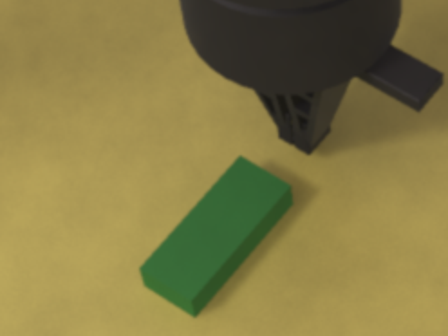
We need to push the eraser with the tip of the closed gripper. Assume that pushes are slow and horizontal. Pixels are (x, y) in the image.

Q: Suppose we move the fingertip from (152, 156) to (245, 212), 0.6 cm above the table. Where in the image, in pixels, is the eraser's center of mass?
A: (218, 235)

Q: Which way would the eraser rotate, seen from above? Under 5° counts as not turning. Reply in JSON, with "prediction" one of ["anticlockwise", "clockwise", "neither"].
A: {"prediction": "clockwise"}
